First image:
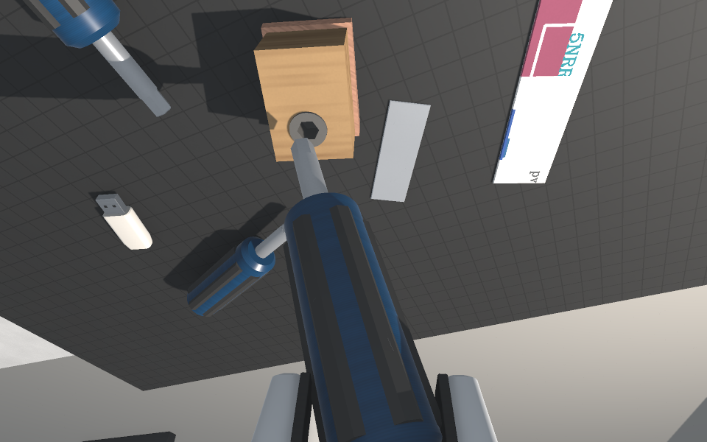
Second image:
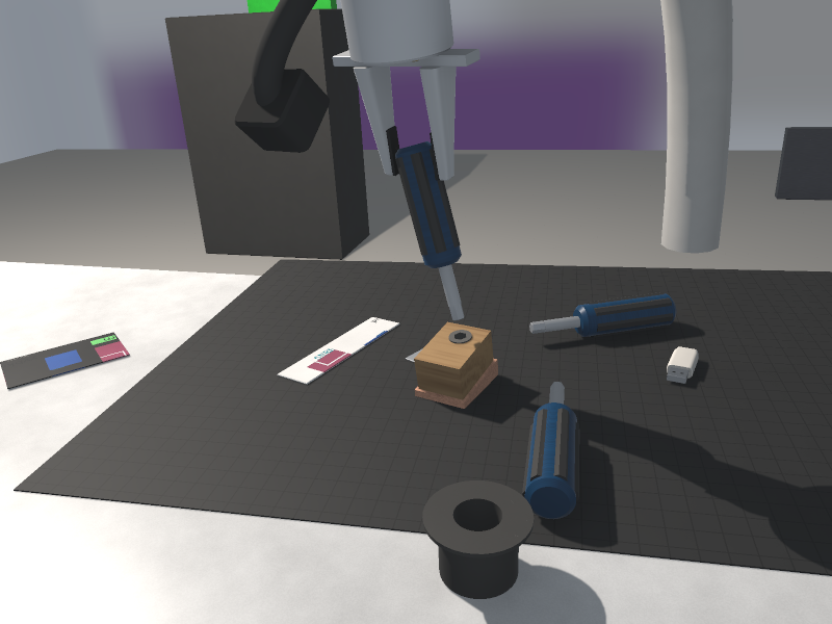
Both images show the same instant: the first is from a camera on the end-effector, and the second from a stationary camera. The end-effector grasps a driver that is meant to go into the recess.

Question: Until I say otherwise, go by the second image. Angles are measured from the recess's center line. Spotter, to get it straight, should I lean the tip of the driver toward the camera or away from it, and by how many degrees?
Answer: Away from the camera, 17°
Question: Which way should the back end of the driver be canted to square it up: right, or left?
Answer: It should be canted right.
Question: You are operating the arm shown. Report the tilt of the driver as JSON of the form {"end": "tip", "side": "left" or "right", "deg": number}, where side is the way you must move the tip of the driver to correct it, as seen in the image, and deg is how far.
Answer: {"end": "tip", "side": "left", "deg": 8}
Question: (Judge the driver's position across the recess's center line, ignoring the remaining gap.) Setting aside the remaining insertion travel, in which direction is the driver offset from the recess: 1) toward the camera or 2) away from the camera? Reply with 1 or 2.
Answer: 1
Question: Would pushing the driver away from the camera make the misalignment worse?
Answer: No
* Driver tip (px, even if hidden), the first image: (301, 145)
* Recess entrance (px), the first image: (308, 130)
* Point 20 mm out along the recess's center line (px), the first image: (301, 154)
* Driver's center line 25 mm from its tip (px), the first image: (313, 188)
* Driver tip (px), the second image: (458, 318)
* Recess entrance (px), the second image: (460, 336)
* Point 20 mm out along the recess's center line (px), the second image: (457, 310)
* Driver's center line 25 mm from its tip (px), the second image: (449, 283)
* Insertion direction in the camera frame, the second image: [0.13, 0.85, 0.51]
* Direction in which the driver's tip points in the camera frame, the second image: [0.26, 0.94, 0.23]
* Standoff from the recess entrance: 14.3 mm
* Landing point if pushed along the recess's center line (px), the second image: (460, 336)
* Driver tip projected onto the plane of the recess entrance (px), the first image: (306, 129)
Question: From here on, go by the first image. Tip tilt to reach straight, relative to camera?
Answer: 4° away from the camera.
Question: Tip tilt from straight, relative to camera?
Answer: 4° toward the camera.
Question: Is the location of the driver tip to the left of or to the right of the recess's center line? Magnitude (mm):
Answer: Left, 0.9 mm
